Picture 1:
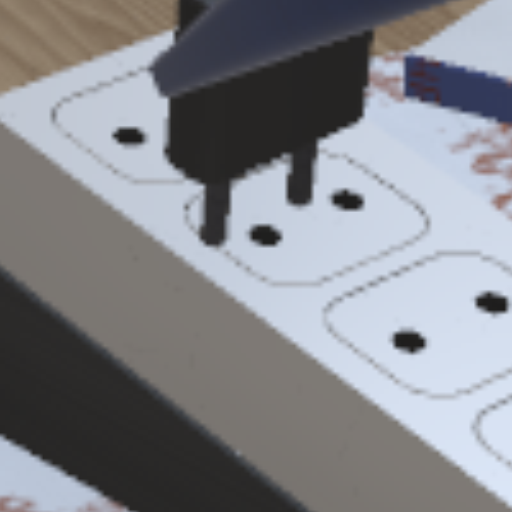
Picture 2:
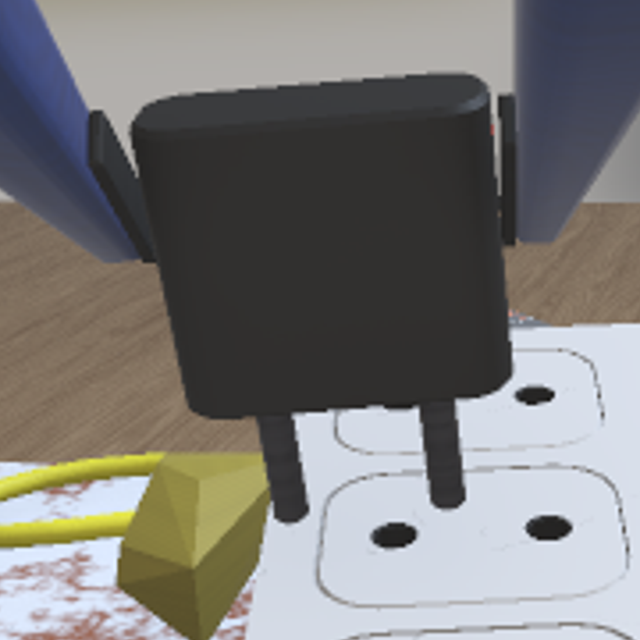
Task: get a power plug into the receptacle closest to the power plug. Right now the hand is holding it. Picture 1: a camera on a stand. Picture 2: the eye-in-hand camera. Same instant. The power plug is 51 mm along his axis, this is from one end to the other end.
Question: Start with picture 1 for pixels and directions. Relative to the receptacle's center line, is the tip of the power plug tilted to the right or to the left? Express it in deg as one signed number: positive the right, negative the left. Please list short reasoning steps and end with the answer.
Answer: Tip at (256, 220)
20 mm back along its center line: (266, 122)
If it were straight, that would be at (270, 120)
The difference has a component of 3.4 px to the left
At about 6.16 px/mm, that's 3.4 / 6.16 = 0.6 mm
Its tail end leans asin(0.6 / 20) = 2° that way, so its tip points to the right
Answer: 2

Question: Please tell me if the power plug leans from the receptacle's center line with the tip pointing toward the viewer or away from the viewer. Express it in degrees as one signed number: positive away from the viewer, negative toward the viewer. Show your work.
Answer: If it were straight, the power plug would be seen about 56° from end-on
It's seen about 54° from end-on
Its tail end leans 56 - 54 = 2° toward the viewer, so its tip points away from the viewer
Answer: 2

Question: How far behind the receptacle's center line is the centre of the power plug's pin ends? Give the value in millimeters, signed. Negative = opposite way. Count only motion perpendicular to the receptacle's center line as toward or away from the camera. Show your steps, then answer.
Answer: Picture 1: tip at (256, 220), receptacle at (306, 217)
Picture 2: tip at (370, 509), receptacle at (471, 531)
Let g be the gap along the axis, d the offset away from picture 1's camera, and s the offset to the right in picture 1
s ≈ -8.2 mm
In picture 1 it looks -1.8 mm out along the axis: 0.83 g + 0.56 d = -1.8
In picture 2 it looks -12.1 mm across the axis (right is positive): 0.74 d + 0.67 s = -12.1
Solving: g = 3.9 mm, d = -8.9 mm
Answer: -8.9

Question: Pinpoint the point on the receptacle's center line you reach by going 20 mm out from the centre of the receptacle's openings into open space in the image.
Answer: (321, 118)

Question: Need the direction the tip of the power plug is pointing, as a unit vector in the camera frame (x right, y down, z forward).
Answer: [-0.06, 0.83, 0.55]

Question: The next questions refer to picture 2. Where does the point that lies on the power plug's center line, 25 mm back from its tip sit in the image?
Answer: (342, 323)

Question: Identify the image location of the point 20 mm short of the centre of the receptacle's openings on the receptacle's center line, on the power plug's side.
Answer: (463, 387)

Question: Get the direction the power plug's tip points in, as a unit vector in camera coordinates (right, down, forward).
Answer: [0.07, 0.86, 0.51]

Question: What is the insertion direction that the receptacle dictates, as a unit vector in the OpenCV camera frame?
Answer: [0.03, 0.86, 0.51]

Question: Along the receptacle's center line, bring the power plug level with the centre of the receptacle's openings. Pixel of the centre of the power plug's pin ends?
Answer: (373, 536)

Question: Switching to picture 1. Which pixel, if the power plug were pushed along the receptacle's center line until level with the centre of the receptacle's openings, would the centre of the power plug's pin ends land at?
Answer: (253, 240)
